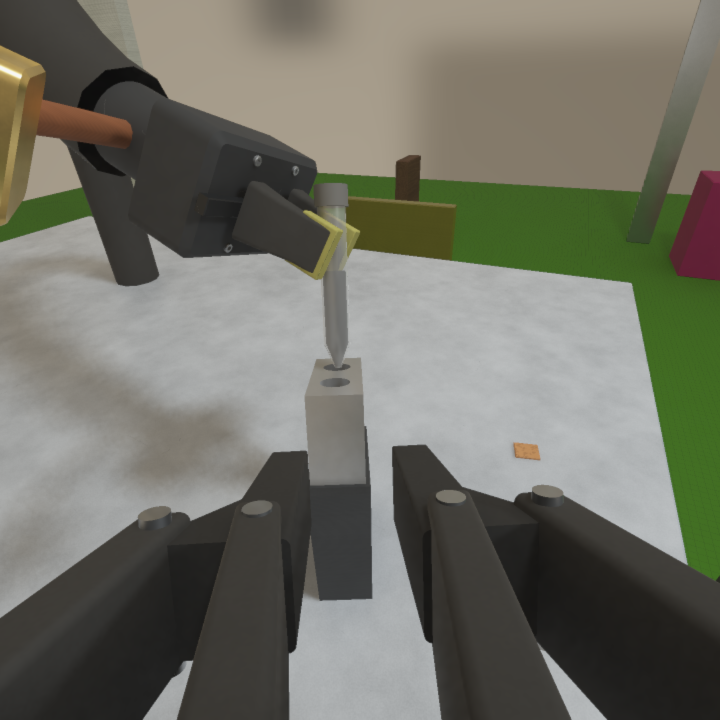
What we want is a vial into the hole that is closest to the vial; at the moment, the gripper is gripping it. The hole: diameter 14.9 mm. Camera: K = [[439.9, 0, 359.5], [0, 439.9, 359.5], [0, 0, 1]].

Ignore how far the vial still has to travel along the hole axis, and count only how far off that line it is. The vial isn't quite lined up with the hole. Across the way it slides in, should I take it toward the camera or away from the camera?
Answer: away
